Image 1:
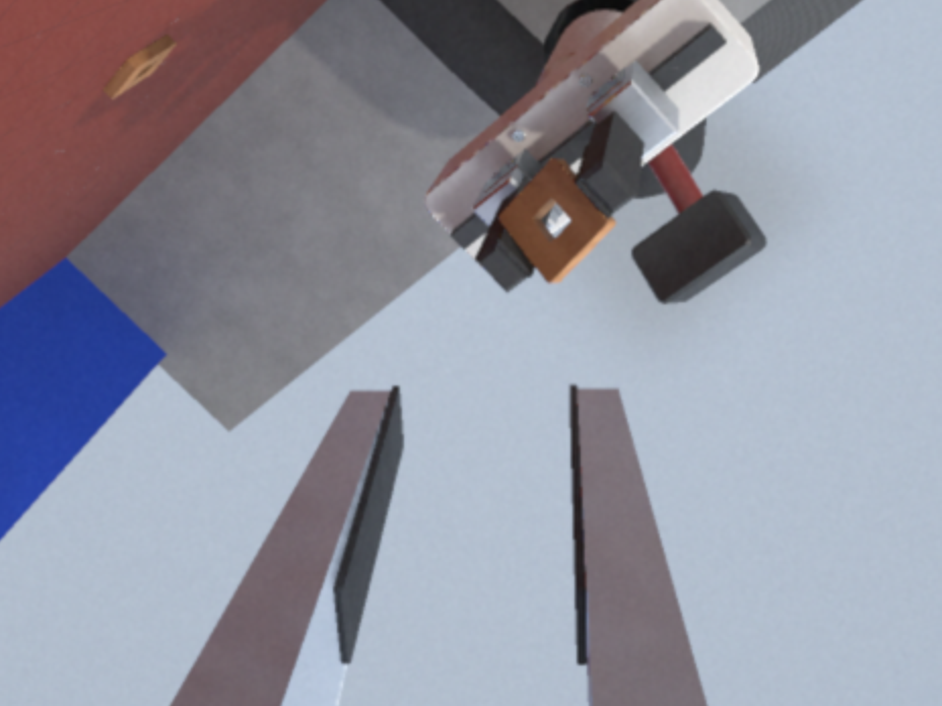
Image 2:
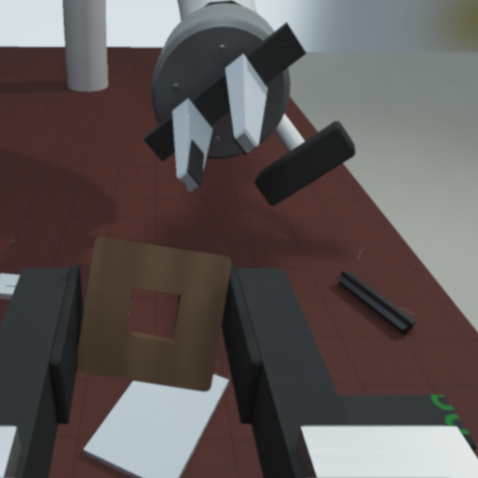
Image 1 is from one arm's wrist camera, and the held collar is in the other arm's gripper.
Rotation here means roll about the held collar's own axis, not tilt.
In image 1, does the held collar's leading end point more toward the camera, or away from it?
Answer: toward

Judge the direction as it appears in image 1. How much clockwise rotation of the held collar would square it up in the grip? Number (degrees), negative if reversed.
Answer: 9
